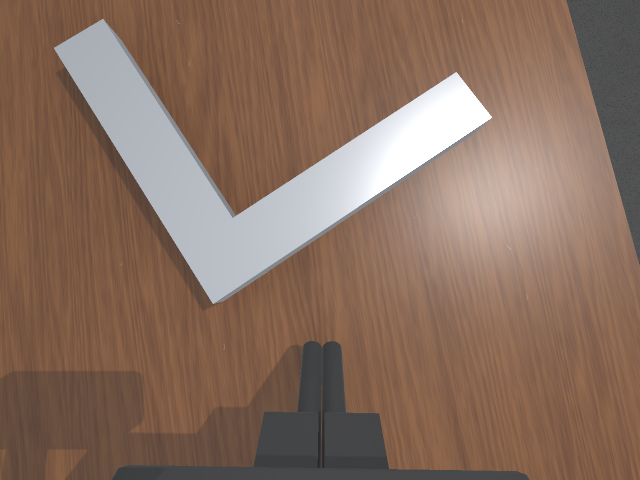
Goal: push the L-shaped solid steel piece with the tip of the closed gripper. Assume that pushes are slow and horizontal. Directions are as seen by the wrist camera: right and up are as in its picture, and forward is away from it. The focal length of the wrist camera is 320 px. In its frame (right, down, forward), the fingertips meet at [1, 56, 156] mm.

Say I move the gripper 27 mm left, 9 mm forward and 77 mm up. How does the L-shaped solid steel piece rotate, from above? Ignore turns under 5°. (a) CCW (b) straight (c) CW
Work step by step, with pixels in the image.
The push goes from [322, 355] to [269, 200].
In the image, it goes mostly up.
The center of mass is at [254, 165].
The push's line passes through the center of mass.
Pushing up, through the center of mass, slides it with almost no turn.
Answer: b

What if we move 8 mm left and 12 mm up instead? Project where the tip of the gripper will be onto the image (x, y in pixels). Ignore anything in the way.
[306, 330]

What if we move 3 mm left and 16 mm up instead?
[315, 323]
